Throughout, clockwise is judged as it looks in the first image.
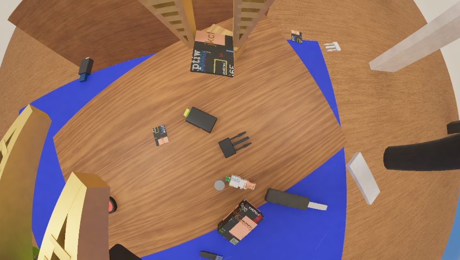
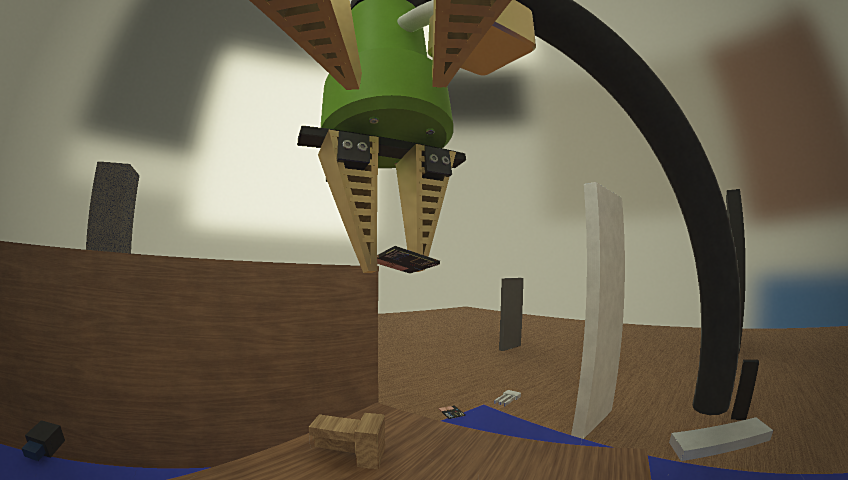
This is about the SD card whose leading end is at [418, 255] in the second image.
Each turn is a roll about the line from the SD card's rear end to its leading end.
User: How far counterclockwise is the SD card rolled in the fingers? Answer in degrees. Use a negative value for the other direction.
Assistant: -16

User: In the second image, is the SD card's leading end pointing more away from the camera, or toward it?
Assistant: Toward
